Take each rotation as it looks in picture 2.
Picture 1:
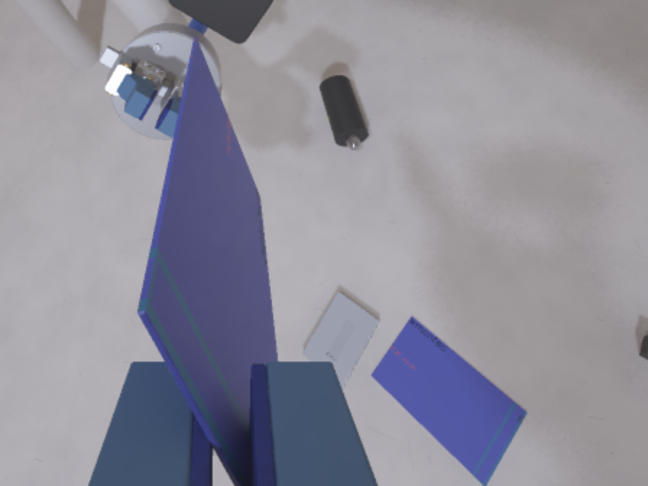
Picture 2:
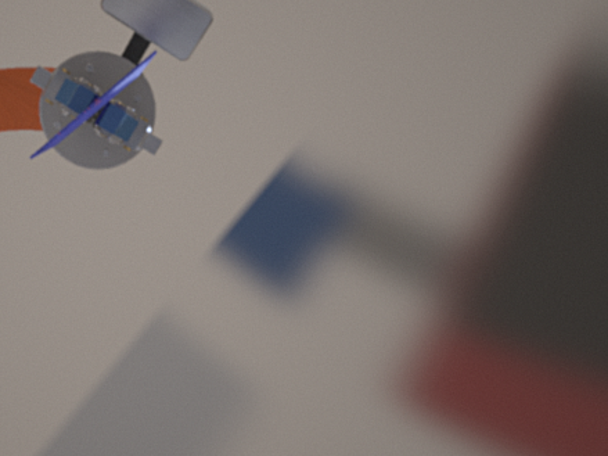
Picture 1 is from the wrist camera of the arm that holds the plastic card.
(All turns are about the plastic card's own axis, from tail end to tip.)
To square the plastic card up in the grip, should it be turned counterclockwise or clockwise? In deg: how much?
counterclockwise, 19.8°
